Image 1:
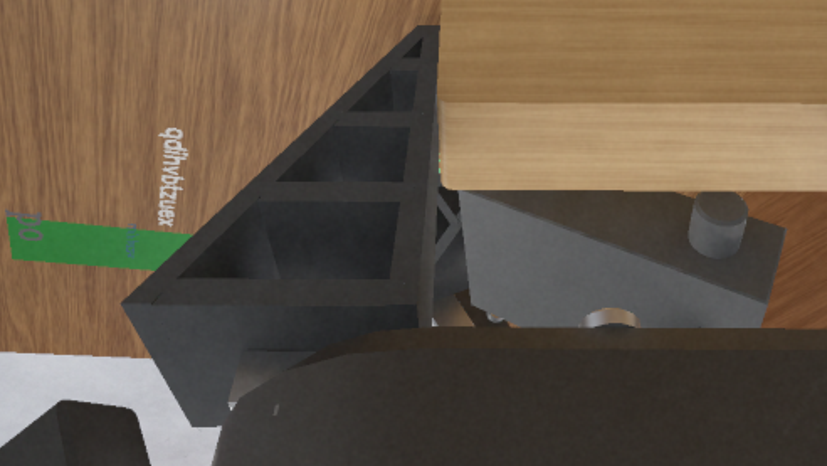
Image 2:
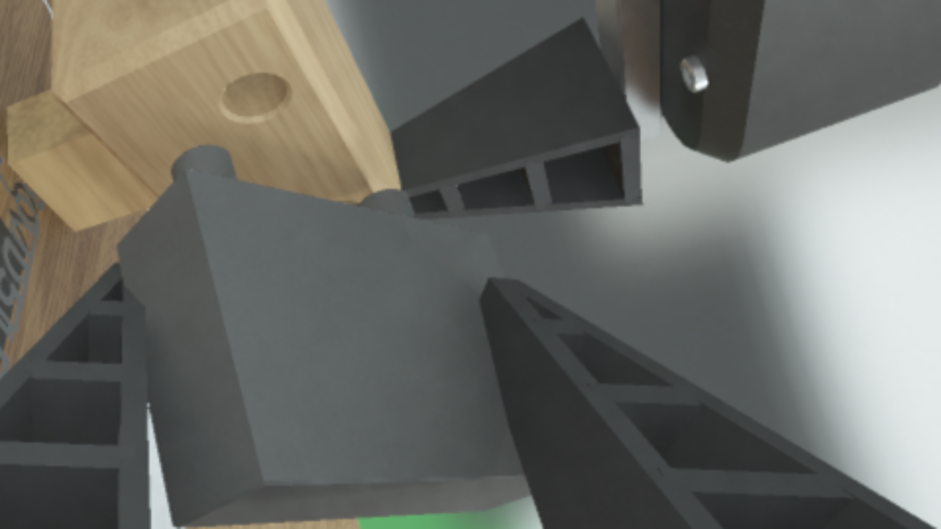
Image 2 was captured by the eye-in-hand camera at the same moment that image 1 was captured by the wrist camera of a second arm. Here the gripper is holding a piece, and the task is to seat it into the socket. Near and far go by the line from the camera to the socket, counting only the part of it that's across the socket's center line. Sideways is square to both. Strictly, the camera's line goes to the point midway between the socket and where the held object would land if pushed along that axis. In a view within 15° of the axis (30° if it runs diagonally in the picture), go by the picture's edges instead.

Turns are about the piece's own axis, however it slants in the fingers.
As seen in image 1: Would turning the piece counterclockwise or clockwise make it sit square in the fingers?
clockwise

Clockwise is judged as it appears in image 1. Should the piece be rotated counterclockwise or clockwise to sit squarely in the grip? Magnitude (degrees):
clockwise, 28°

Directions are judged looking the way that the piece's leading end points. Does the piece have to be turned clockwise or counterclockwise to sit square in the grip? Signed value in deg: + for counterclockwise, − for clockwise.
28
